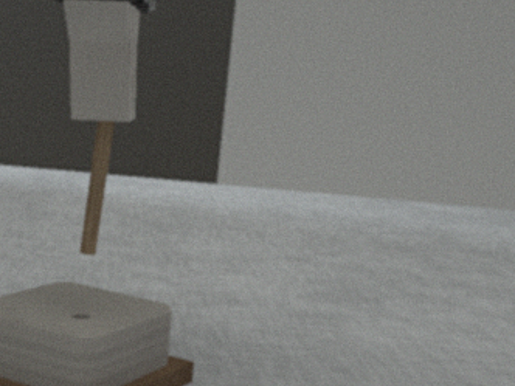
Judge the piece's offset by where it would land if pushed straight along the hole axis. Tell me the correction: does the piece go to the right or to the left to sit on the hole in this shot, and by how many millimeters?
To the left, 1.2 millimeters
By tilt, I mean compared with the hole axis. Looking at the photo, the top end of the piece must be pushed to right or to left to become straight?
left
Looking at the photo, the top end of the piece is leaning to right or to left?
right
